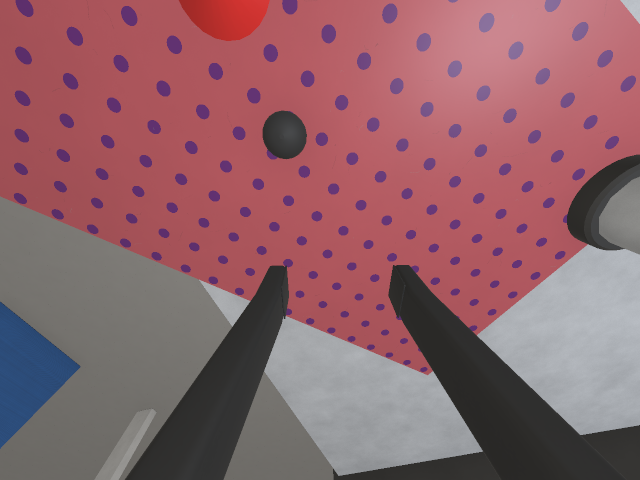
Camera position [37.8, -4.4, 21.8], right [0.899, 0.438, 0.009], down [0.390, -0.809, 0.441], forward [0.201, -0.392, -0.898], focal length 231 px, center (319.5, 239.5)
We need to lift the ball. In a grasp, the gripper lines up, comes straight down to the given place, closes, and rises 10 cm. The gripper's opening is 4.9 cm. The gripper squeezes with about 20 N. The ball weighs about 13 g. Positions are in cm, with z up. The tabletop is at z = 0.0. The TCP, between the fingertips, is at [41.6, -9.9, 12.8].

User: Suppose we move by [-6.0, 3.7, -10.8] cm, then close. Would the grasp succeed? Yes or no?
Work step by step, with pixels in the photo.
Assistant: Open fingertips: [250, 135] and [313, 135]
Their height above the table: 2.0 cm
Way in: clear.
The fingers overlap it by 1.5 cm from their tips.
Width at the pads: 3.3 cm
Once gripped, the pads press on it about 10° from head-on.
Weight: about 13 g
Center of mass: [284, 135], 0.0 cm horizontally from the middle of where it's gripped
The pads can hold that.
Answer: Yes

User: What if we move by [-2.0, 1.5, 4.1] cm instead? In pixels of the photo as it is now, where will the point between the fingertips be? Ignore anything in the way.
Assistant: [312, 305]

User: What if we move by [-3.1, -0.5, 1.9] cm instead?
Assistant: [266, 291]

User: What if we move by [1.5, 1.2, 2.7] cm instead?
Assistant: [395, 315]

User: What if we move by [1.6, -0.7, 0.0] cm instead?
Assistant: [359, 302]
